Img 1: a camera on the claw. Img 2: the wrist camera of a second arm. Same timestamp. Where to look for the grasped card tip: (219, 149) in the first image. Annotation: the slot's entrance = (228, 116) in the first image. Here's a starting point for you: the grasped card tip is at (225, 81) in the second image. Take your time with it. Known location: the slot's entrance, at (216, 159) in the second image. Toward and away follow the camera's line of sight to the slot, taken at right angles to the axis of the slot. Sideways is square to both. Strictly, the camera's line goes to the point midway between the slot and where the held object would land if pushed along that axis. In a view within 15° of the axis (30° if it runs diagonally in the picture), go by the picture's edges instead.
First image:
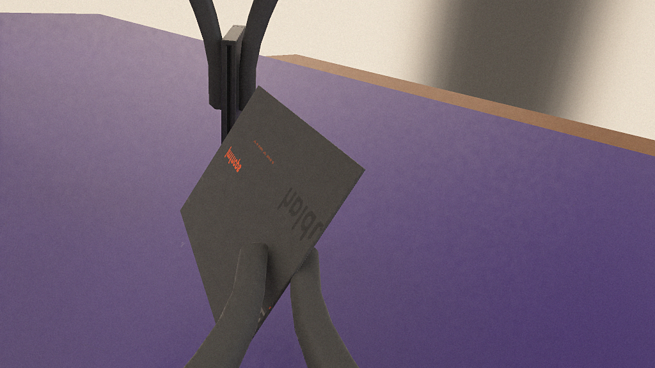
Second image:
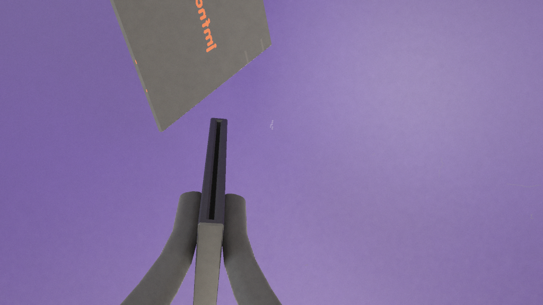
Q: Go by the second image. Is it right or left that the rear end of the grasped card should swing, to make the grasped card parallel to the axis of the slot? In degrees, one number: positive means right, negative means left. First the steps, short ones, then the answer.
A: Tip at (225, 81)
10 mm back along its center line: (215, 45)
If it were straight, that would be at (228, 43)
The difference has a component of 12.5 px left
At about 3.96 px/mm, that's 12.5 / 3.96 = 3.2 mm
Its rear end leans asin(3.2 / 10) = 19° that way, so its tip points right
Answer: 19
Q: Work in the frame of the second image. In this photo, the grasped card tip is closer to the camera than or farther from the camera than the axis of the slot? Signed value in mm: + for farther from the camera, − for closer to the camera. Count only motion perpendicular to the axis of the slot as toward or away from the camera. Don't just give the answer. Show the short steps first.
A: The second image: tip at (225, 81), slot at (216, 159)
The first image: tip at (219, 149), slot at (228, 116)
Let g be the gap along the axis, d the offset away from the second image's camera, and s the offset to the right in the second image
s ≈ 0.8 mm
In the second image it looks 20.9 mm out along the axis: 0.88 g + 0.48 d = 20.9
In the first image it looks 12.1 mm out along the axis: 0.32 g + 0.89 d + 0.31 s = 12.1
Solving: g = 20.5 mm, d = 5.9 mm
Answer: 5.9
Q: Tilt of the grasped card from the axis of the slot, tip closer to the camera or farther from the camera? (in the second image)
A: Farther
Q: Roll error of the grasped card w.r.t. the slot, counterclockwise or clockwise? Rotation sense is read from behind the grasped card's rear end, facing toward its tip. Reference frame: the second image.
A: Clockwise
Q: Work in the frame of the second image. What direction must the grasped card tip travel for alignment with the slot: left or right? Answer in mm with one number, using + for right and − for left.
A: -0.8
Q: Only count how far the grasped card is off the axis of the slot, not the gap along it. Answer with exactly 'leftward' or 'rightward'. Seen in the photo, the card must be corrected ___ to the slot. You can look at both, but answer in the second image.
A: leftward
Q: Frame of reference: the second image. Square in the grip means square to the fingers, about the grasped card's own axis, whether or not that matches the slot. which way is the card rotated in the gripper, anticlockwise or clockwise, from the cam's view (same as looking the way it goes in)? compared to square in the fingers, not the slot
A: clockwise
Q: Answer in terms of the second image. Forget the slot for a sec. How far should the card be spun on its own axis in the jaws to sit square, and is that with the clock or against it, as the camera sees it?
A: 31 degrees against the clock
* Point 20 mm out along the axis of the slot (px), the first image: (221, 133)
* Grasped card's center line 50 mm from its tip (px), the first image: (254, 205)
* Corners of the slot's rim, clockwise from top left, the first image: (226, 49), (230, 49), (229, 177), (226, 177)
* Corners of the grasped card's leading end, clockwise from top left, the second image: (163, 129), (267, 46), (269, 46), (166, 129)
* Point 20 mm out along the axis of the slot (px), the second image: (221, 90)
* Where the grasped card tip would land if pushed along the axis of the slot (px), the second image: (219, 150)
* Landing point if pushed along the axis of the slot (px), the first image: (226, 130)
